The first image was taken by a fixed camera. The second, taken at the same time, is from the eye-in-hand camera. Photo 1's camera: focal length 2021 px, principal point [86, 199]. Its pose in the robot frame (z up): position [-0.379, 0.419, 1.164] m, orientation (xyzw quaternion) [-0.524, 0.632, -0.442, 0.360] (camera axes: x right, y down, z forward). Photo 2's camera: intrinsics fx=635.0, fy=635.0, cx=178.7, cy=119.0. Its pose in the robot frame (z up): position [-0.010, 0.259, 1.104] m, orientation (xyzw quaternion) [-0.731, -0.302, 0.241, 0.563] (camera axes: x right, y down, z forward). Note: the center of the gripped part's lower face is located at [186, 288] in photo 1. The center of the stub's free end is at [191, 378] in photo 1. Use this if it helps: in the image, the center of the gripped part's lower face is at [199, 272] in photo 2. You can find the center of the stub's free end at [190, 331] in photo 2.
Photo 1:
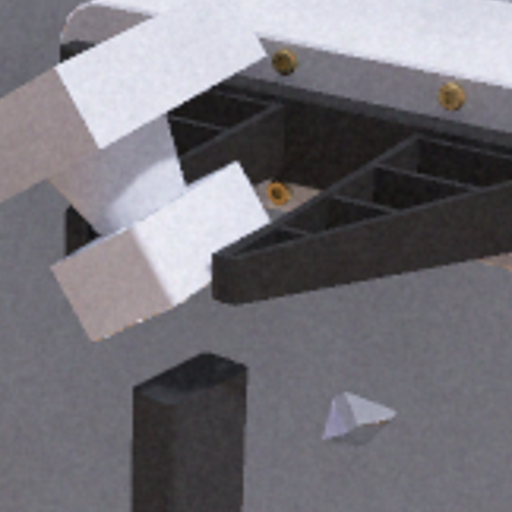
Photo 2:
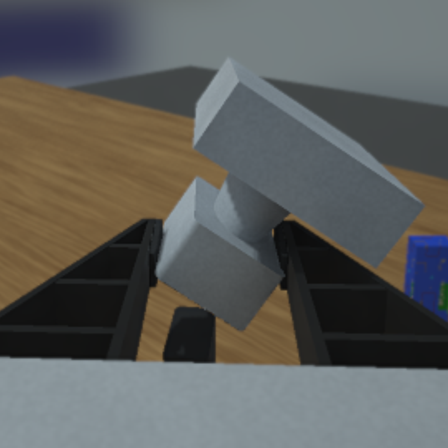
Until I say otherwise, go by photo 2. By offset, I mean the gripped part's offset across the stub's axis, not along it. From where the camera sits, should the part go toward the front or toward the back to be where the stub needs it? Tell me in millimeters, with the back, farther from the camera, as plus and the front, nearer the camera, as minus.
+1.0 mm
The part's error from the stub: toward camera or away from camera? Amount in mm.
Toward camera, 1.0 mm.
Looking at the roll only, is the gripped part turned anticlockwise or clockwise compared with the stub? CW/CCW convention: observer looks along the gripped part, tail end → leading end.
anticlockwise
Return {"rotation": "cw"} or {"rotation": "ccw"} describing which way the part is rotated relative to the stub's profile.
{"rotation": "ccw"}
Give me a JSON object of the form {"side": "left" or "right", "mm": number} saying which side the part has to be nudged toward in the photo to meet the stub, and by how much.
{"side": "left", "mm": 2.0}
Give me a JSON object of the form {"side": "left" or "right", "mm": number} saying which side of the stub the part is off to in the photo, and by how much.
{"side": "right", "mm": 2.0}
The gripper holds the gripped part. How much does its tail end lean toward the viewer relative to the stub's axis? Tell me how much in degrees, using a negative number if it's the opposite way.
-3.2
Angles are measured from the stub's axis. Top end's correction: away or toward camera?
toward
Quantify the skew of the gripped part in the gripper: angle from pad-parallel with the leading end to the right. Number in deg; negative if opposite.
-34.0
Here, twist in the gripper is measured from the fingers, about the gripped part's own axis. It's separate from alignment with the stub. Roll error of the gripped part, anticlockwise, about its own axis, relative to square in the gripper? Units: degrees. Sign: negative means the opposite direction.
1.5
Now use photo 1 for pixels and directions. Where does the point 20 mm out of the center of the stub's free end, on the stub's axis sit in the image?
[194, 262]
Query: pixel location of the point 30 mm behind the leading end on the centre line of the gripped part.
[94, 122]
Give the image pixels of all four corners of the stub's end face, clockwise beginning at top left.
[128, 388], [205, 350], [252, 367], [175, 407]
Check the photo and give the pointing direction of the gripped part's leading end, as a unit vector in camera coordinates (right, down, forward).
[0.48, 0.88, 0.03]
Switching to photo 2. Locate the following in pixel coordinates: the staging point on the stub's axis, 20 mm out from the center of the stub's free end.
[190, 246]
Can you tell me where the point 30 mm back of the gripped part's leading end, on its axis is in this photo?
[282, 157]
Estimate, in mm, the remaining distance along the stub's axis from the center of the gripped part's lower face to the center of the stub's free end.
14.6 mm
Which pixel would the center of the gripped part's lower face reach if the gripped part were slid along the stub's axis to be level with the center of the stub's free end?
[199, 333]
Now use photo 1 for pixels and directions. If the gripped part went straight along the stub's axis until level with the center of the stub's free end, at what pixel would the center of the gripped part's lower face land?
[184, 372]
